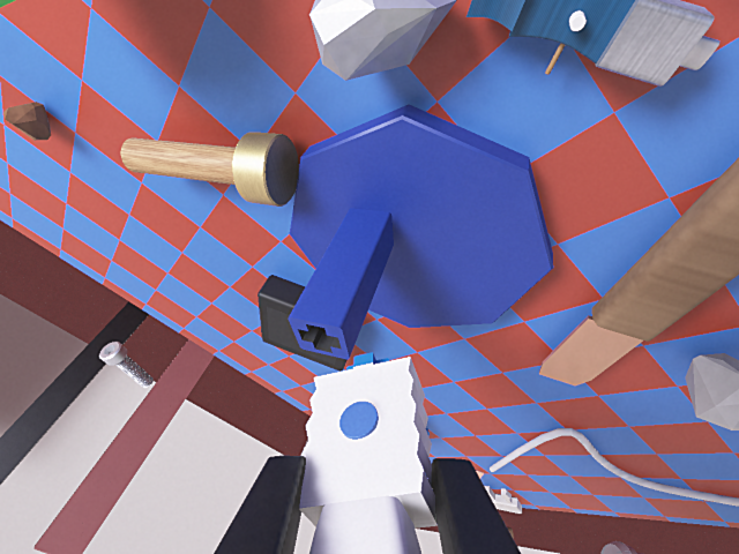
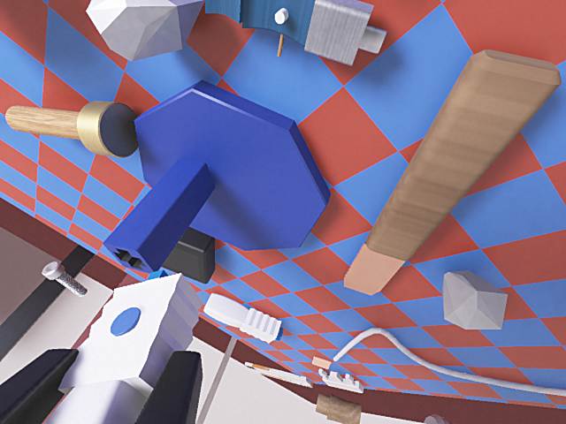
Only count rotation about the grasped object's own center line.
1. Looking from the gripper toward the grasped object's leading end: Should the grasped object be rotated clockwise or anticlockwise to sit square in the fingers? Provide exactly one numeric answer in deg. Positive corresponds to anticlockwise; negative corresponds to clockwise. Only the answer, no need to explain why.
-18
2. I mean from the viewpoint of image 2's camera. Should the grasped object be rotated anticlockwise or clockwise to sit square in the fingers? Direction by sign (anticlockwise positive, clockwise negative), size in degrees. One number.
-18
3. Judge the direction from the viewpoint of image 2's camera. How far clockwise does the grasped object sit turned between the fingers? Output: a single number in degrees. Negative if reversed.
-18
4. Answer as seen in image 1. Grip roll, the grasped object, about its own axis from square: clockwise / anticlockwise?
anticlockwise
